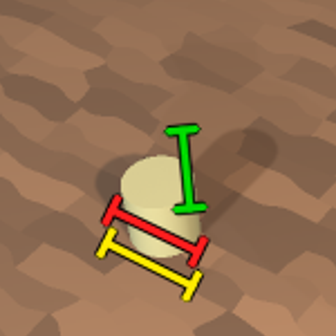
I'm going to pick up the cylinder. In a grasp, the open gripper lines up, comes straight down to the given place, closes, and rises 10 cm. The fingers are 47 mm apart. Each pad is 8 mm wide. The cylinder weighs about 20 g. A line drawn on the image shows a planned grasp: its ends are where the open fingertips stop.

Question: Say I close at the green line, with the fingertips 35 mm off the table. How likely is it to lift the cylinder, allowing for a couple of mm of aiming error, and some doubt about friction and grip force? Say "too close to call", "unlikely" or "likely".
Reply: unlikely
